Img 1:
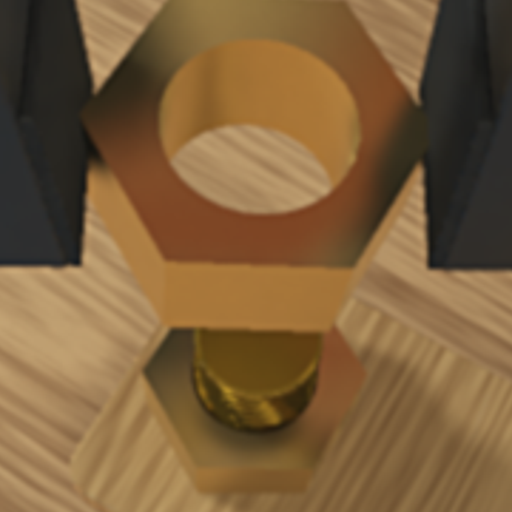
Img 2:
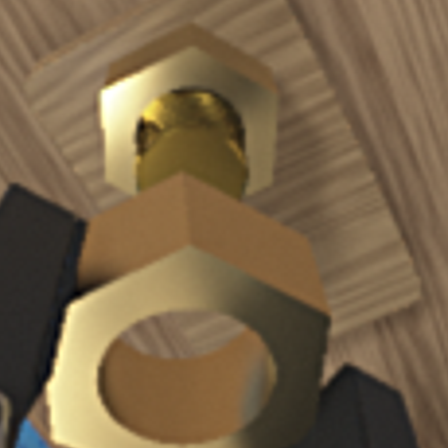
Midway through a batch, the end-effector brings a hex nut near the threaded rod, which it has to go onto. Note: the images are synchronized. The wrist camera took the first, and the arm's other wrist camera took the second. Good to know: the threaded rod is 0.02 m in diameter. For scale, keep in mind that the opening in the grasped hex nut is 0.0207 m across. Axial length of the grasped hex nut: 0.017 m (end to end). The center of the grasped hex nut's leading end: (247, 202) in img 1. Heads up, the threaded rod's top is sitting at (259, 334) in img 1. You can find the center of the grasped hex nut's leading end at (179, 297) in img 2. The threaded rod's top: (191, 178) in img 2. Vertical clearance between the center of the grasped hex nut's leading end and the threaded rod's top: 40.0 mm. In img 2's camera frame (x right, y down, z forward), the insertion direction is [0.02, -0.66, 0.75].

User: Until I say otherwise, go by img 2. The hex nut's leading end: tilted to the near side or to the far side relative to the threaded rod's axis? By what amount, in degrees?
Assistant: Near side, 1 degree

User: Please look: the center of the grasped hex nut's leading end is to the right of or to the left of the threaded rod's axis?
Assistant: Left

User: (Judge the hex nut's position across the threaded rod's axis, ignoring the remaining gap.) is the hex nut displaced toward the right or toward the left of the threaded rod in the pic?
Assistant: toward the left
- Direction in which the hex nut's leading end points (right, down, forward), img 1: [-0.09, 0.36, 0.93]
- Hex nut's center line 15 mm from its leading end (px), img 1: (258, 134)
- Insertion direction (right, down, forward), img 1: [-0.04, 0.36, 0.93]
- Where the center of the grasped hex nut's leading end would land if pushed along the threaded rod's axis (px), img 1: (238, 329)
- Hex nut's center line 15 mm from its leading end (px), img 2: (184, 370)

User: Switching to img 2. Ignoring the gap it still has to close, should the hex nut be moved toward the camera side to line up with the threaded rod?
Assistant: No

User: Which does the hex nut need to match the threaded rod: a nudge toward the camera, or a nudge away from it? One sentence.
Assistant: It needs a nudge away from the camera.
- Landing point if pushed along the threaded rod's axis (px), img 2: (178, 166)
